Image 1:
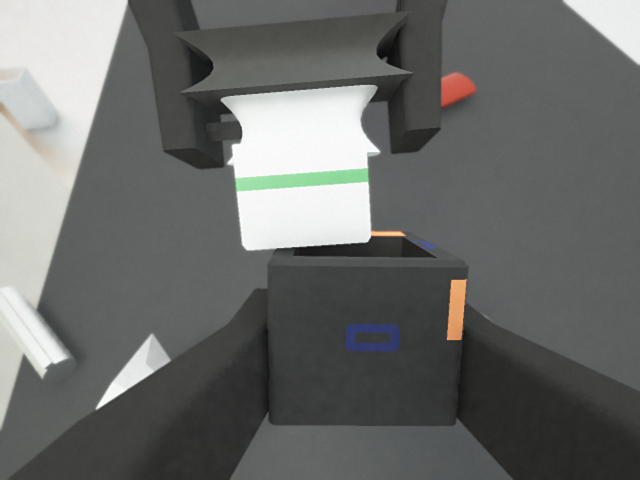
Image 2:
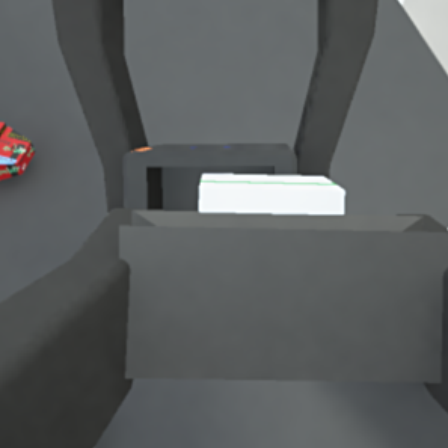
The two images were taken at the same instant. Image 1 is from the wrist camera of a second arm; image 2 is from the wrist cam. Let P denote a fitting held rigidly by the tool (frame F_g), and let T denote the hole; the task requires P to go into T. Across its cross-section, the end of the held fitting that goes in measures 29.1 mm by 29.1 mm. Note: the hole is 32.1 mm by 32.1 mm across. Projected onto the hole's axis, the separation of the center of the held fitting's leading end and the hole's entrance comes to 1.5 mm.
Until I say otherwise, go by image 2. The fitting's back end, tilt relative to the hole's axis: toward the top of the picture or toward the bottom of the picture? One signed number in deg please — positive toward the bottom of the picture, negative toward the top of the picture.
1
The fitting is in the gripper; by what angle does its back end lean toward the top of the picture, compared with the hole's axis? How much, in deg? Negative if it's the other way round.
-1
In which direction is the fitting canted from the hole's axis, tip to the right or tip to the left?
left
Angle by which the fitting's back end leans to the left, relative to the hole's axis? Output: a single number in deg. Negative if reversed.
-5
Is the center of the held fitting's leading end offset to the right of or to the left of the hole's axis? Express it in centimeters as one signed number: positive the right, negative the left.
1.25
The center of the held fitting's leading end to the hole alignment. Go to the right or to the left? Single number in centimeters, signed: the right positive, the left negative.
-1.25
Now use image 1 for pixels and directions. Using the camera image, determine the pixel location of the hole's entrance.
(357, 244)
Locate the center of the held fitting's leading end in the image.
(310, 238)
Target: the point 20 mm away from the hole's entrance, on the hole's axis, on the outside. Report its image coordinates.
(359, 168)
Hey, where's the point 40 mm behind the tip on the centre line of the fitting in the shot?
(298, 80)
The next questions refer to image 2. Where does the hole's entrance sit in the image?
(211, 230)
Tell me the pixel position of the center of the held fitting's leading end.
(260, 233)
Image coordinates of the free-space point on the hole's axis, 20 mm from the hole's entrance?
(201, 249)
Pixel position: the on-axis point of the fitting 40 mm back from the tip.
(279, 287)
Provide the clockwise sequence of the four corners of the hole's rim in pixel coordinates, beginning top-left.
(146, 166), (274, 165), (276, 293), (149, 292)
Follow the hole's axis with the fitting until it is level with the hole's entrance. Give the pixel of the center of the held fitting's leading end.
(260, 231)
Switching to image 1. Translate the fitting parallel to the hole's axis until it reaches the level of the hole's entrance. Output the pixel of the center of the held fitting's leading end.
(310, 243)
